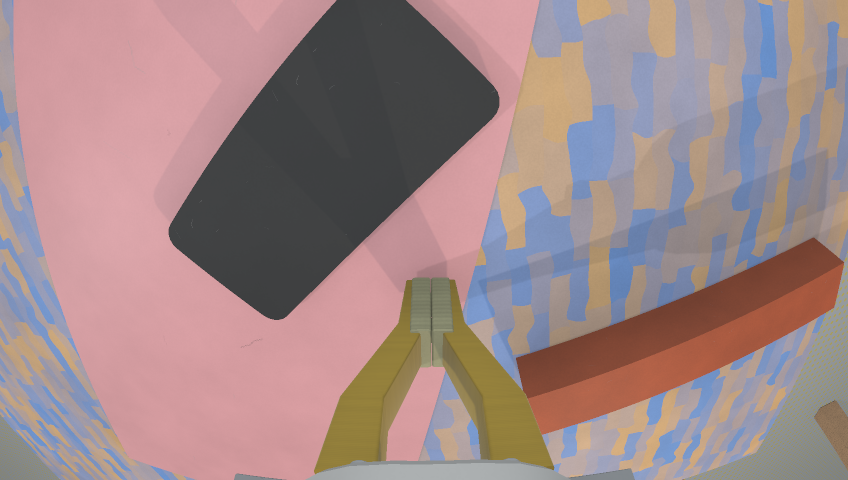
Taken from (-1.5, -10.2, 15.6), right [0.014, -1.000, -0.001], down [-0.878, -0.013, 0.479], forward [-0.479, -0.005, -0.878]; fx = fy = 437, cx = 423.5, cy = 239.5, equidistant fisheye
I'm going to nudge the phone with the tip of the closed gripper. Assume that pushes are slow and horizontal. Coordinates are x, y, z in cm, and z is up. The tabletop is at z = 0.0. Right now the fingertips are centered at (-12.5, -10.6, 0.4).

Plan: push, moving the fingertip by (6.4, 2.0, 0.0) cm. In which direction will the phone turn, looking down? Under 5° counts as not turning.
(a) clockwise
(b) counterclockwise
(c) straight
b
